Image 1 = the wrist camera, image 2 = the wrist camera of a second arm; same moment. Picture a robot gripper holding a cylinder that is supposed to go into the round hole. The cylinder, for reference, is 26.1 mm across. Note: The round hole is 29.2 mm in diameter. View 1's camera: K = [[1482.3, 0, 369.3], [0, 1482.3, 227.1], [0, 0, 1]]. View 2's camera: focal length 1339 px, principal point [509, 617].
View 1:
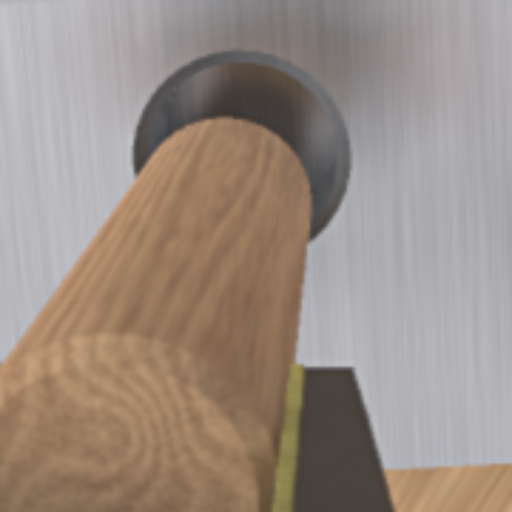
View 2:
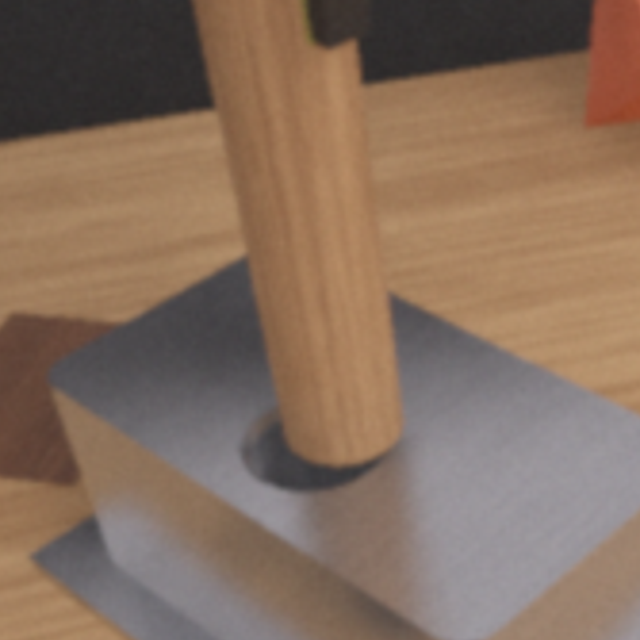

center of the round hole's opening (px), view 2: [315, 441]
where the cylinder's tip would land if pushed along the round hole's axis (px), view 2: [345, 432]
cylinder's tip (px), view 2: [345, 432]
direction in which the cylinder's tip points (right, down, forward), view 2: [0.04, 0.68, 0.73]

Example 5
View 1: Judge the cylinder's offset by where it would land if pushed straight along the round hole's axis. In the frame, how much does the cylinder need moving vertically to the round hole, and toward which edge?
6 mm, toward the top edge

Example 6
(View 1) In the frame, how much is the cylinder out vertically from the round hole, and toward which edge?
6 mm, toward the bottom edge

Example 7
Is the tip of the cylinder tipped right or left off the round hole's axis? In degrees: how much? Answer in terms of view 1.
0°
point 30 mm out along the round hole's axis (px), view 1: [226, 200]
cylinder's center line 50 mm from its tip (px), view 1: [193, 286]
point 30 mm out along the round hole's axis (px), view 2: [294, 326]
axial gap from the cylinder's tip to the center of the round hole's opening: 0 mm
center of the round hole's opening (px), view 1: [242, 159]
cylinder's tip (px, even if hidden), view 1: [226, 201]
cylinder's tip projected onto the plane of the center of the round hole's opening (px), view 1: [226, 200]
